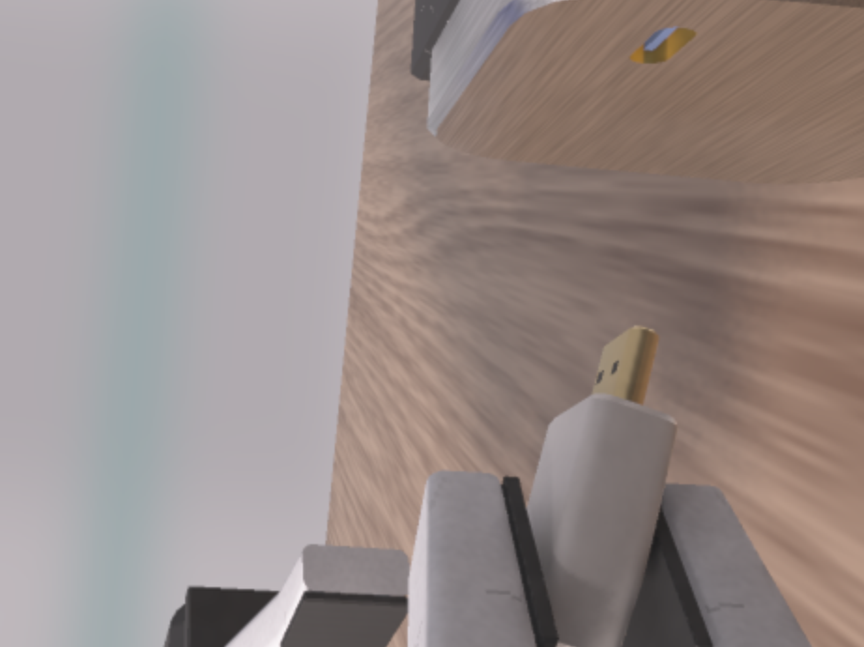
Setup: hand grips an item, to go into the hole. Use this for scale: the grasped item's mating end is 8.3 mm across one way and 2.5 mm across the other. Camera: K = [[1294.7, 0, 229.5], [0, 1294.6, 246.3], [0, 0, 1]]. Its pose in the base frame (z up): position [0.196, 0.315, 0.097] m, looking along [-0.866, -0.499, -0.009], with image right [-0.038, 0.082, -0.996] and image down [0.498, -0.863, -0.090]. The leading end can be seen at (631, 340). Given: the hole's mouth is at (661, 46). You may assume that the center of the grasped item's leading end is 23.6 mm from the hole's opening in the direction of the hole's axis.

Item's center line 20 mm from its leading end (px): (572, 576)
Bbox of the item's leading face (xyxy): [604, 325, 659, 354]
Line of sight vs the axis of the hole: 70.8 degrees
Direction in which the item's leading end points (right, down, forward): [0.32, -0.89, 0.31]
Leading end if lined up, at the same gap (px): (652, 334)
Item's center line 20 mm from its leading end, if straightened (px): (622, 589)
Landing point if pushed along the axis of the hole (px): (641, 64)
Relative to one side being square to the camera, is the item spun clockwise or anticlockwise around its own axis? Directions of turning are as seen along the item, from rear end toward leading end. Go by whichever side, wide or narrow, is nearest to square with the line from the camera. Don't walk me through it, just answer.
Clockwise
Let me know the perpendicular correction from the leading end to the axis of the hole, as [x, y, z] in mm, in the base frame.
[3.8, 3.1, -0.1]
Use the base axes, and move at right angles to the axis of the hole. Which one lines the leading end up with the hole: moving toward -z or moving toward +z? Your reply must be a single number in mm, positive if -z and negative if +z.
0.1
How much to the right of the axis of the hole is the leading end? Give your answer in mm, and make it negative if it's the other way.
-1.6
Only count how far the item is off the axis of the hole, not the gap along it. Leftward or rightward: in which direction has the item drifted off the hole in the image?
Leftward
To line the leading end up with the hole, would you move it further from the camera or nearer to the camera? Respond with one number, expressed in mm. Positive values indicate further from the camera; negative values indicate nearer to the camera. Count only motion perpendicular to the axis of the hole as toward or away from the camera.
-4.6
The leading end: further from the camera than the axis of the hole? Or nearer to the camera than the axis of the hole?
Further
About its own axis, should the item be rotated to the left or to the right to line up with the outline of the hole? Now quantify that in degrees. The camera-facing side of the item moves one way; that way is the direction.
0.0 degrees
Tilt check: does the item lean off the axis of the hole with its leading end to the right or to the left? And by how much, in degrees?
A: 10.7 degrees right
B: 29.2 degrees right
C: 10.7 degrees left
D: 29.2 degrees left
A
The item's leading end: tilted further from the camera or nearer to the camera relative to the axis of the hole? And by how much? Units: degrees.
Further, 12.8 degrees
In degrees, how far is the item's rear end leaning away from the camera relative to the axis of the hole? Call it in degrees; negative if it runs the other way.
-12.8
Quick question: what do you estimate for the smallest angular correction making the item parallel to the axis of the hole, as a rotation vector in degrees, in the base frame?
[11, 9, -9]
